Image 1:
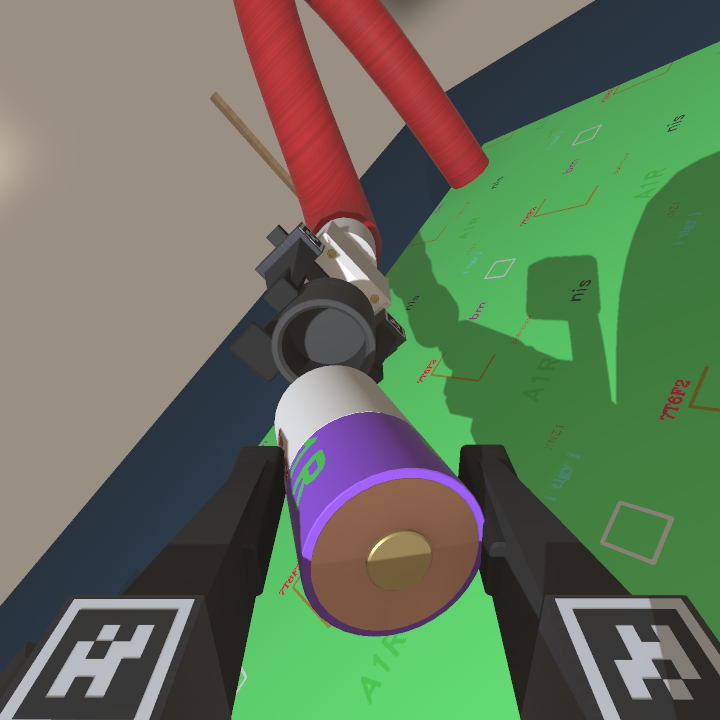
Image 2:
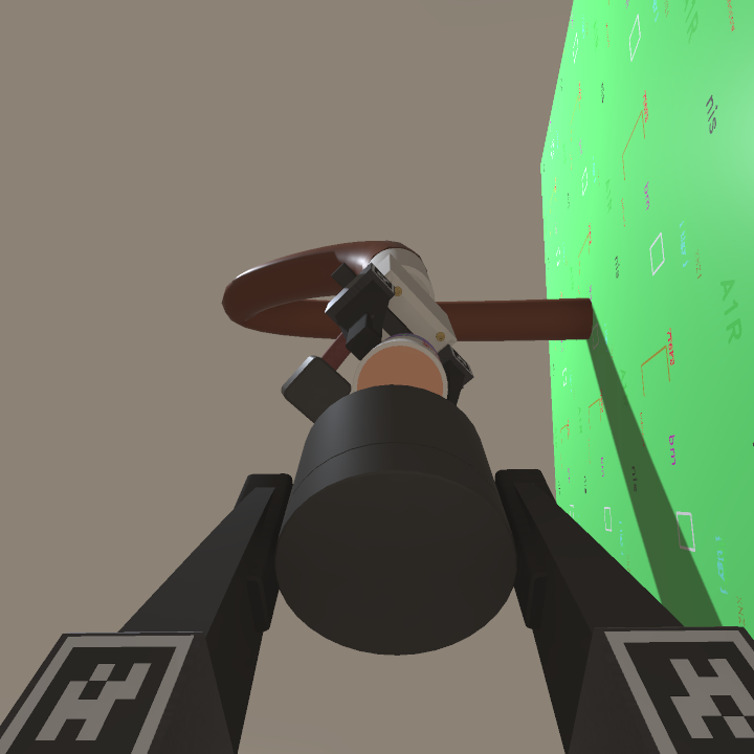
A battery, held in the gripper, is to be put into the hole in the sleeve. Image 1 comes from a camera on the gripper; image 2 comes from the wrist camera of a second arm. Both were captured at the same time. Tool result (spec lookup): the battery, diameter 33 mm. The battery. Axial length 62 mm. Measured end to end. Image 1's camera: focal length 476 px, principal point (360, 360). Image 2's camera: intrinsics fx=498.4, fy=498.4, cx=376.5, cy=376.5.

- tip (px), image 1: (332, 419)
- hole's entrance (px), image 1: (323, 349)
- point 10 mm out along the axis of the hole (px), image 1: (321, 360)
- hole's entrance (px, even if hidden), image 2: (392, 465)
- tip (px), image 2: (399, 388)
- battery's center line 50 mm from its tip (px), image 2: (404, 371)
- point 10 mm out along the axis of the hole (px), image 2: (392, 443)
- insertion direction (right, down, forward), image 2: [-0.02, 0.41, -0.91]
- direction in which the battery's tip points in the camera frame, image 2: [-0.09, 0.13, -0.99]
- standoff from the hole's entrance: 58 mm
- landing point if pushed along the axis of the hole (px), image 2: (406, 491)
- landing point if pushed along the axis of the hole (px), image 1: (342, 343)
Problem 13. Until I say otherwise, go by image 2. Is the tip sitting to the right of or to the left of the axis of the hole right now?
right
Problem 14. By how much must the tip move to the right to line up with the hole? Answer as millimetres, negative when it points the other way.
-3
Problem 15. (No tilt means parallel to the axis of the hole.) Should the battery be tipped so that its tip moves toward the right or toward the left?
Its tip should move toward the right.
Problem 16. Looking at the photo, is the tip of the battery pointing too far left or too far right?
It's pointing too far left.
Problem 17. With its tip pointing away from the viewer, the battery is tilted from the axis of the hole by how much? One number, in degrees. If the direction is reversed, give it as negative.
-17
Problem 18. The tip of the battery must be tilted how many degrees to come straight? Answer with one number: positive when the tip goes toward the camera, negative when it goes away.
-17°
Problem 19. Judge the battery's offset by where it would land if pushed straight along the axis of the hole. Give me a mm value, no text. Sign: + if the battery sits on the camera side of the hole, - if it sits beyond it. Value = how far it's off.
-8
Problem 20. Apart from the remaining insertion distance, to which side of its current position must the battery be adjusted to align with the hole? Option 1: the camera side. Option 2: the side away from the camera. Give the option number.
1
